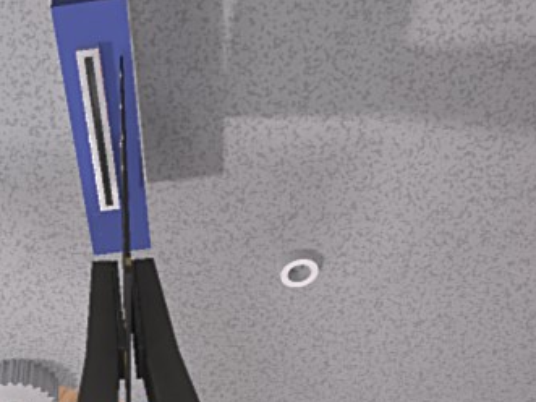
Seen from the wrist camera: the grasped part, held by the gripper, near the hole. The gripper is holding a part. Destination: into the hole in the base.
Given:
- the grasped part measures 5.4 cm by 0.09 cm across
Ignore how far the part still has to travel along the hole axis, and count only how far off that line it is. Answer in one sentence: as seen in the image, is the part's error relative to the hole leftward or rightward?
Its error is rightward.
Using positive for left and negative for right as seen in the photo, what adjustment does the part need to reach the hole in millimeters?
+7.1 mm
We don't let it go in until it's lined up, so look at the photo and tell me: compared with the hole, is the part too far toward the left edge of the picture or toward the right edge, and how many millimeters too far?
Toward the right edge, 7.1 mm
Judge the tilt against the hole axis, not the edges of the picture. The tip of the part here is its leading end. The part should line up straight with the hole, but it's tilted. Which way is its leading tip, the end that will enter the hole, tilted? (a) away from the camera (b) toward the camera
b
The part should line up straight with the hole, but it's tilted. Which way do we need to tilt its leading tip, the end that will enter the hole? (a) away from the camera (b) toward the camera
a
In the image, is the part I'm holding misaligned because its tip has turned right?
Yes
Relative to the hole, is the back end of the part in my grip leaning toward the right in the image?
No
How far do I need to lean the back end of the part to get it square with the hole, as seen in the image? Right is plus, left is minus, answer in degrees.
4°
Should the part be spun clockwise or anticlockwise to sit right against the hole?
anticlockwise
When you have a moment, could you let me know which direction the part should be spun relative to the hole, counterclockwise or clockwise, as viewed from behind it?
Counterclockwise
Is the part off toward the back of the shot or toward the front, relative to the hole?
Toward the front
